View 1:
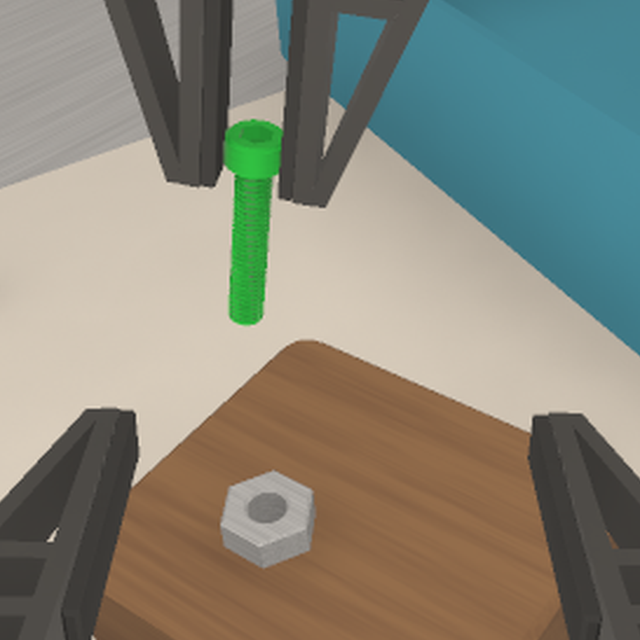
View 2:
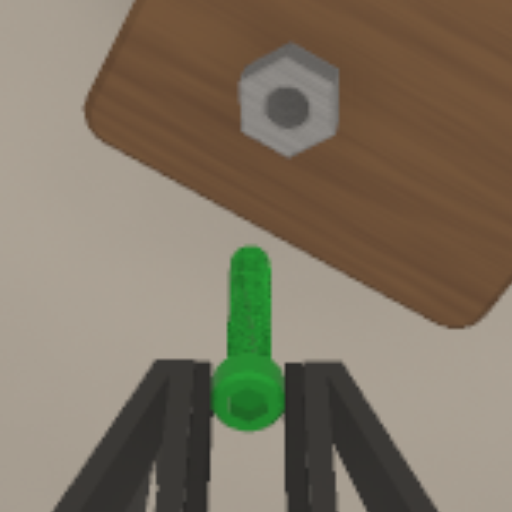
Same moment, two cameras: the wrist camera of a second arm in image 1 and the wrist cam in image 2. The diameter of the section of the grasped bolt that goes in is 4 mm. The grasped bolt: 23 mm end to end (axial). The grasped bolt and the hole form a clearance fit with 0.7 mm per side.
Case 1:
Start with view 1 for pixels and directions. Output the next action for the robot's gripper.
Tilt the grasped bolt's rear end 9 degrees to the left, pivoting on its tip. Move the grasped bolt 1.0 mm to the left and 1.1 mm away from the viewer. Then slide it straight in.
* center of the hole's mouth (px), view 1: [266, 505]
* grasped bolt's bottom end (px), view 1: [245, 314]
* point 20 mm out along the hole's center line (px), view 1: [249, 397]
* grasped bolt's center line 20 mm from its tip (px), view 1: [254, 163]
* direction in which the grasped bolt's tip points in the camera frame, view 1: [-0.09, 0.74, 0.67]
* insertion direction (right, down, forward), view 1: [0.07, 0.75, 0.66]
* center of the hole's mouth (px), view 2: [286, 109]
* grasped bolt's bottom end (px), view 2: [250, 261]
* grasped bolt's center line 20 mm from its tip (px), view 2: [248, 381]
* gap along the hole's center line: 33.8 mm
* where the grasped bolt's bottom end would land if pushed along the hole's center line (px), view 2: [297, 116]
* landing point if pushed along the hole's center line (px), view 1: [275, 510]
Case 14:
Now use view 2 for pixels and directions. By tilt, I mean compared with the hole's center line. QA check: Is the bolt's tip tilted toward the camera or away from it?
The tip is tilted 4° away from the camera.
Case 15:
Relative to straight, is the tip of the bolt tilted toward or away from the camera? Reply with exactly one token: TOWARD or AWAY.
AWAY
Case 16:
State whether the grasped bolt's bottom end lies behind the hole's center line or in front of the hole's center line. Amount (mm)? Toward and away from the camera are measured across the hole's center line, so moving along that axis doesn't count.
behind, 0.4 mm
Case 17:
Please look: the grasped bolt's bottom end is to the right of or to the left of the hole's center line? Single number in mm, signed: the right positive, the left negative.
1.4
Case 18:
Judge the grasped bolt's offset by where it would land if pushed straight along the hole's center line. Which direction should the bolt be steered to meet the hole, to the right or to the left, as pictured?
It should be steered to the left.
